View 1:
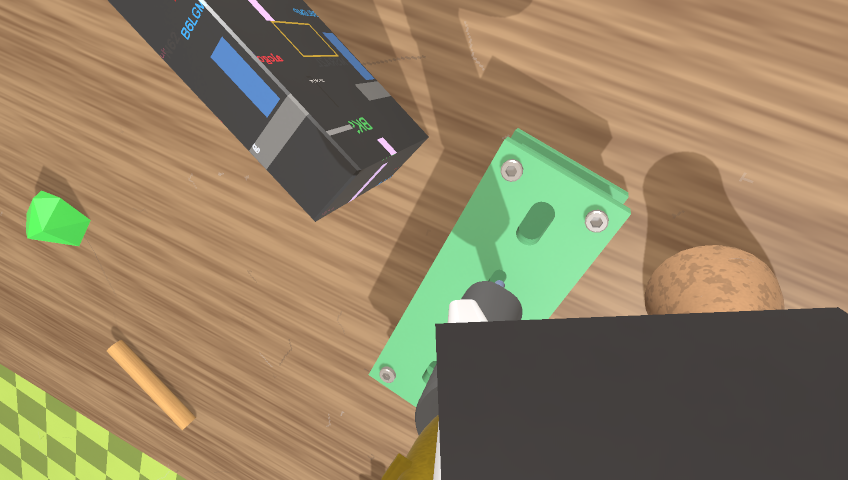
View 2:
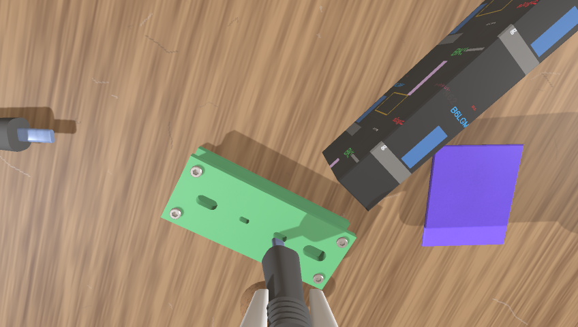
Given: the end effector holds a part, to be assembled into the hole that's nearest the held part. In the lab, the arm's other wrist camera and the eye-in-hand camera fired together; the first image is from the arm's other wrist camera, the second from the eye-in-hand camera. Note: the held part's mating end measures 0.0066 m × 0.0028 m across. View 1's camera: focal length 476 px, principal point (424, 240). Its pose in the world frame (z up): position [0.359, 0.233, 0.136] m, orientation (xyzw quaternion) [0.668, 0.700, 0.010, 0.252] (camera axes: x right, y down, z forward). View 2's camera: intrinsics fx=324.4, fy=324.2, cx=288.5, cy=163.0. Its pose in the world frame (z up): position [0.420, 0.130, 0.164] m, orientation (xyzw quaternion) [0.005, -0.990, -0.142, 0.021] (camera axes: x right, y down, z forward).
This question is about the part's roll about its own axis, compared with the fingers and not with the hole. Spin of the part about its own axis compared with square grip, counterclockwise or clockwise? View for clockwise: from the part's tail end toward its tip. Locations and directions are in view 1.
Clockwise
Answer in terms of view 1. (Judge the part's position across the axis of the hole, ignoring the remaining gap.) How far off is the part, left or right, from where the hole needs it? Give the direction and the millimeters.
1.0 mm right
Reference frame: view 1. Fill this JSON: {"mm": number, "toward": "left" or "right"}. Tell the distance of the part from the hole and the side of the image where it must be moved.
{"mm": 1.0, "toward": "left"}
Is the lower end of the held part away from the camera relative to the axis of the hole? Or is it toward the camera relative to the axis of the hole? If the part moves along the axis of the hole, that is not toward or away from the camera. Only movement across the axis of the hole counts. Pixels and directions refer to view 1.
Away
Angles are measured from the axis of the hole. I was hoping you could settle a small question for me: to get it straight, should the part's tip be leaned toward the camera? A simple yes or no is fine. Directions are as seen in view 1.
Yes
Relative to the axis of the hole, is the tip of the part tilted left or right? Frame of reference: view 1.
Left
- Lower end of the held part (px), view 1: (496, 290)
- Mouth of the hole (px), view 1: (496, 281)
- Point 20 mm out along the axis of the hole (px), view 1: (479, 316)
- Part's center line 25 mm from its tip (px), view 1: (481, 332)
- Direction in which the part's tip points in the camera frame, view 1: [0.27, -0.28, 0.92]
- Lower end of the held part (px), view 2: (277, 241)
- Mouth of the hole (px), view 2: (280, 237)
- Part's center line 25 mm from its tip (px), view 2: (282, 275)
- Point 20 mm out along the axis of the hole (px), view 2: (280, 259)
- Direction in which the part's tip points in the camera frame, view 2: [-0.12, -0.35, 0.93]
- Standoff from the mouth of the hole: 3.1 mm
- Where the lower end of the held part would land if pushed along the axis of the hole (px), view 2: (277, 238)
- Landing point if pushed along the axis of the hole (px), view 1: (498, 285)
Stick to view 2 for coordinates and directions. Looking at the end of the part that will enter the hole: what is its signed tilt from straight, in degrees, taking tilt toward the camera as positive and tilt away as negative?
4.2°
